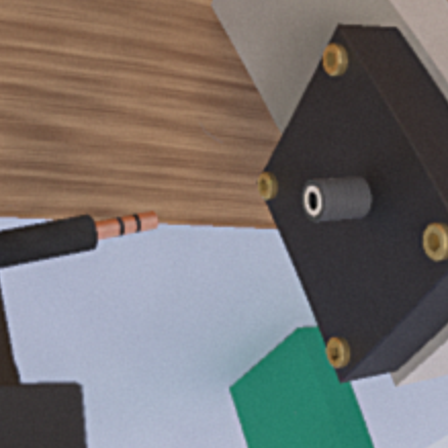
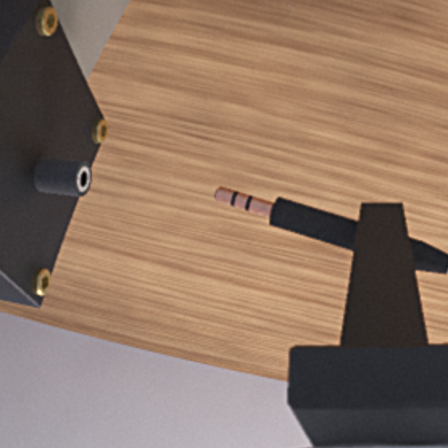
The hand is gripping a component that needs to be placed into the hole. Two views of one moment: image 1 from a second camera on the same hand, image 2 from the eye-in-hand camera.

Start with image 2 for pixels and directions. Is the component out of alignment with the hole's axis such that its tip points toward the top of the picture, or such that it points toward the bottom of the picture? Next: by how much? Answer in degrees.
9° up

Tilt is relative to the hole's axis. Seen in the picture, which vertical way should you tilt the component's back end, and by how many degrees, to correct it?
Up, 9°

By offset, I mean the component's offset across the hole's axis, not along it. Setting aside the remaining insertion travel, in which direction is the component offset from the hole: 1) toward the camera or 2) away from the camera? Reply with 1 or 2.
1

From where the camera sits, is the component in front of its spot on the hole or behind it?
in front

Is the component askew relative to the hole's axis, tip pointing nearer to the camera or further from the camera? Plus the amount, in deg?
1° further
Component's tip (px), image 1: [155, 219]
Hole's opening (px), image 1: [312, 200]
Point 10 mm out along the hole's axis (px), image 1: [271, 204]
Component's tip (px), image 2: [216, 192]
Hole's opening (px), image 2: [83, 179]
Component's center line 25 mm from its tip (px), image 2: [321, 225]
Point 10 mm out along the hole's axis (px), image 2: [119, 183]
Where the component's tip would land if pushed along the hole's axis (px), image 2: [81, 176]
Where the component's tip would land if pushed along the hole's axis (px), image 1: [310, 206]

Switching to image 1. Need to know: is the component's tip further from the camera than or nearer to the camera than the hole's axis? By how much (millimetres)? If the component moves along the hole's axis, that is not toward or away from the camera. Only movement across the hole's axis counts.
1 mm further
